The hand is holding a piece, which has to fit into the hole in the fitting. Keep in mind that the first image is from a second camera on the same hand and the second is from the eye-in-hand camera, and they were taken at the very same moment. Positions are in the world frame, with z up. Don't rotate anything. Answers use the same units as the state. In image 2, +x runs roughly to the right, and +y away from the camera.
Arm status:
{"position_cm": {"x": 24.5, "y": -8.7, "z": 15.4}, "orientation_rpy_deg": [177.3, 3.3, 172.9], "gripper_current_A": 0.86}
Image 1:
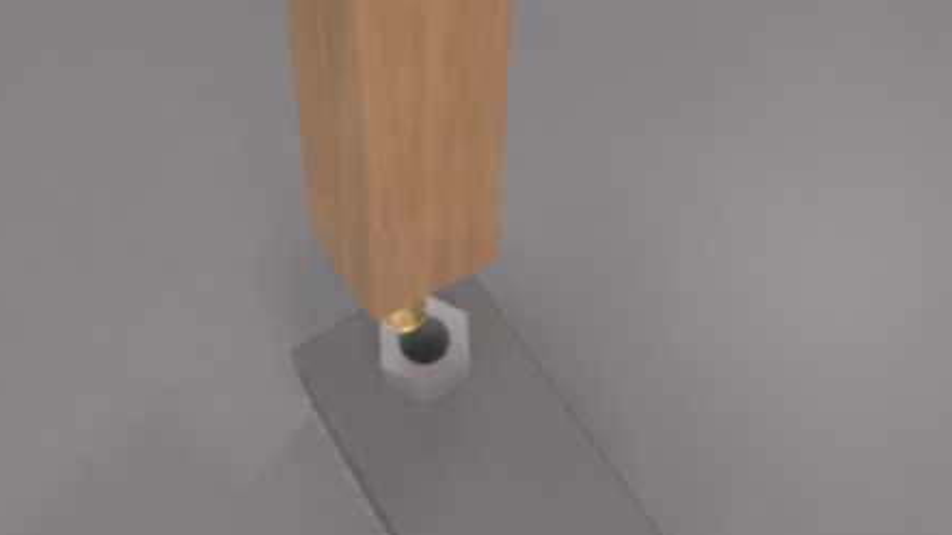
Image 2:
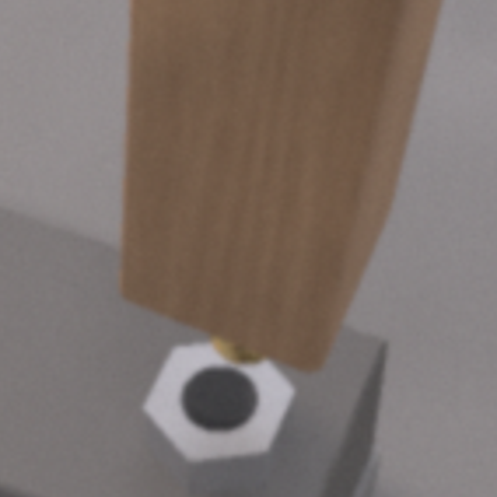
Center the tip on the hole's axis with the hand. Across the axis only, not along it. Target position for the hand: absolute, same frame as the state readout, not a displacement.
{"x": 24.2, "y": -8.8, "z": 15.4}
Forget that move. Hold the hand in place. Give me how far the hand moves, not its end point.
{"x": 0.0, "y": 0.0, "z": 0.0}
